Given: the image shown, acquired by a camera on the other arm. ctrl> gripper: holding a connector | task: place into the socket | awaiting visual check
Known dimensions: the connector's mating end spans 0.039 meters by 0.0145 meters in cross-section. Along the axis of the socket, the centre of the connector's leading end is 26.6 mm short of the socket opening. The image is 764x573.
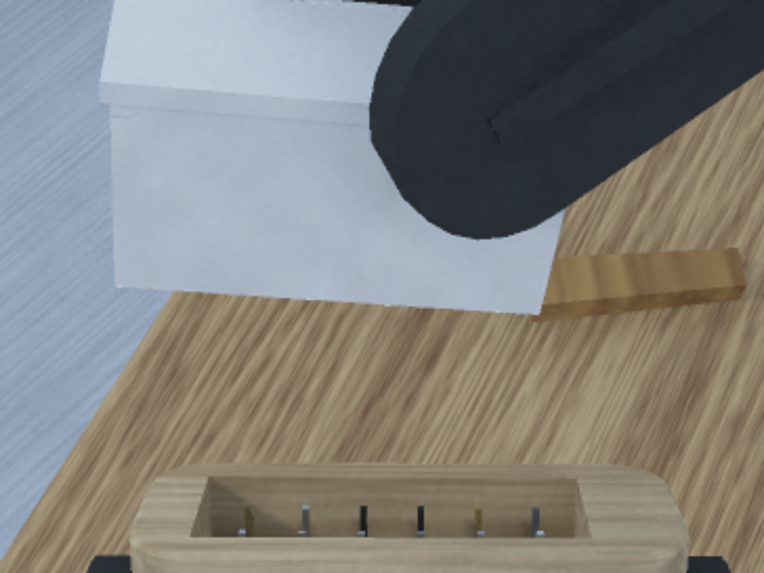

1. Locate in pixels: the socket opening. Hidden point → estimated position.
(391, 506)
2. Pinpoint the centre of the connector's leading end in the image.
(329, 253)
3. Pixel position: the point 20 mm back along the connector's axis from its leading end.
(349, 71)
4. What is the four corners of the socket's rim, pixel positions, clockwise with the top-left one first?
(208, 476), (576, 478), (592, 538), (189, 537)
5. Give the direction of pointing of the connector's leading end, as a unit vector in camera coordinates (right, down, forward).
[-0.13, 0.69, 0.71]
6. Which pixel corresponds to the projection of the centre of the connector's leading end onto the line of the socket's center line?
(391, 252)
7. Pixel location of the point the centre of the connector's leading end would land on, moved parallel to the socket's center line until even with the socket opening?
(334, 507)
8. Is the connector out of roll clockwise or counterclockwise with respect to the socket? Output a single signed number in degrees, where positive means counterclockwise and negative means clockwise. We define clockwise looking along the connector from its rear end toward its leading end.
4.1
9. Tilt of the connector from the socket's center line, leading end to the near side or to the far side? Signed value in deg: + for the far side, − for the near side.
24.3
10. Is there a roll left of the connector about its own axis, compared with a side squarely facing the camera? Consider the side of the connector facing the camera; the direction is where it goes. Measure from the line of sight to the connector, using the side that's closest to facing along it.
no
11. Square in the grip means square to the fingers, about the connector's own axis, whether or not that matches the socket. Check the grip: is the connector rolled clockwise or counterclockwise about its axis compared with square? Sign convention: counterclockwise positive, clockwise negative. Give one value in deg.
-24.5
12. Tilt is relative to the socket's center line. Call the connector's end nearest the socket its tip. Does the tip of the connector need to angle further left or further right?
Further right
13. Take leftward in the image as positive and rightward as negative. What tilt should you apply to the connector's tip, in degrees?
-6.2°
